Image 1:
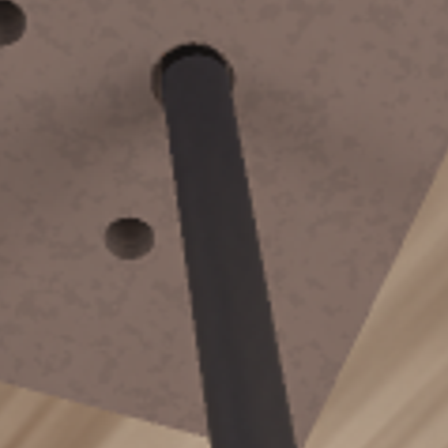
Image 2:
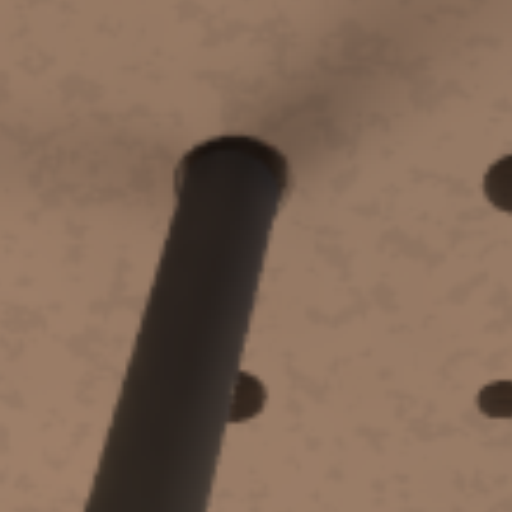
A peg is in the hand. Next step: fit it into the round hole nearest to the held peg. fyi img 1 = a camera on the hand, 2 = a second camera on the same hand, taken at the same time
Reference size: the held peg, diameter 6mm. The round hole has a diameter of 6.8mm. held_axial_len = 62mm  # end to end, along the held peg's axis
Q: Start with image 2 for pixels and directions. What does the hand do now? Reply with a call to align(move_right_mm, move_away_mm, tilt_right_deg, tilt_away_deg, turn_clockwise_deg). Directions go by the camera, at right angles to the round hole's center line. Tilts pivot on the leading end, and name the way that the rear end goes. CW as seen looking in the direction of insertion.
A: align(0.2, -0.2, 8, 8, 0)
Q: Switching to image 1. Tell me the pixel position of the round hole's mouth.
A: (192, 79)
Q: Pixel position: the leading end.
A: (195, 82)
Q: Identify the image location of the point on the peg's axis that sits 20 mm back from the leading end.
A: (220, 239)
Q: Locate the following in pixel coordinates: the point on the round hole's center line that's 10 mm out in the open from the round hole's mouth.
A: (194, 137)
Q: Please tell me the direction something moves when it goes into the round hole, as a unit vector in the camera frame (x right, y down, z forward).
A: [0.01, -0.49, 0.87]
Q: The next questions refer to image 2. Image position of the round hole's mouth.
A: (232, 182)
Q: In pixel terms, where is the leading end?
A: (230, 192)
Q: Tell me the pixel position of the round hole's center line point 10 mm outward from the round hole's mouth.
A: (235, 282)
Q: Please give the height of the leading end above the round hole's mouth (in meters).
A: 0.0007
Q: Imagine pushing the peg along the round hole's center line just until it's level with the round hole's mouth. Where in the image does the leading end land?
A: (229, 185)
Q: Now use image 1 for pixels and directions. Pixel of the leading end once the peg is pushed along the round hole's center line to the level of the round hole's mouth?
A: (195, 78)
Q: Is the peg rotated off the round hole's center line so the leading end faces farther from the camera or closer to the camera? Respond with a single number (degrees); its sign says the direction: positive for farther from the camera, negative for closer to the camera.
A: -10
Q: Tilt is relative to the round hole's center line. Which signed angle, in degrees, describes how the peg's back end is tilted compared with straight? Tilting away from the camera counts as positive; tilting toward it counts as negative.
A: +10°
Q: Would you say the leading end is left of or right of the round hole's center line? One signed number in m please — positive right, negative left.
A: 0.0002
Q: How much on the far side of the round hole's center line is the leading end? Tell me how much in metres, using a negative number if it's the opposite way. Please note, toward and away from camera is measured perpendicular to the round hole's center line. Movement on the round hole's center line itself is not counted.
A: -0.0001
